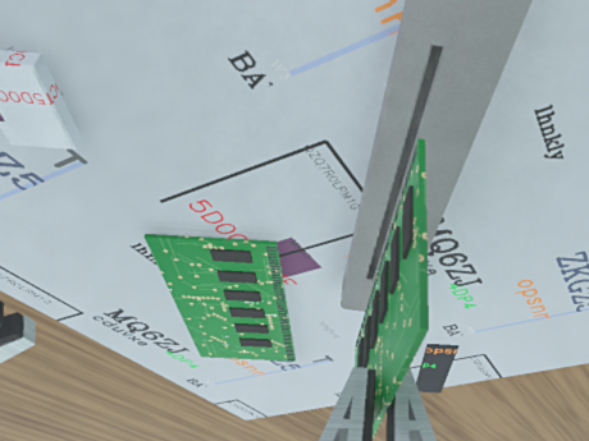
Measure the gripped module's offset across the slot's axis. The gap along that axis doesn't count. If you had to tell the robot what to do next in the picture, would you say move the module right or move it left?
I'd say move it right.
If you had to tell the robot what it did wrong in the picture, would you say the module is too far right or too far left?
I'd say it's too far left.
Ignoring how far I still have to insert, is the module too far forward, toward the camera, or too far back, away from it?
It's too far back.
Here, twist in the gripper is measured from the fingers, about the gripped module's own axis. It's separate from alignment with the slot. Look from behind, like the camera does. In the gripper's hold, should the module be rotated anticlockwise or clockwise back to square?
It should be rotated anticlockwise by 10 degrees.
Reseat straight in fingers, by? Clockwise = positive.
-10°
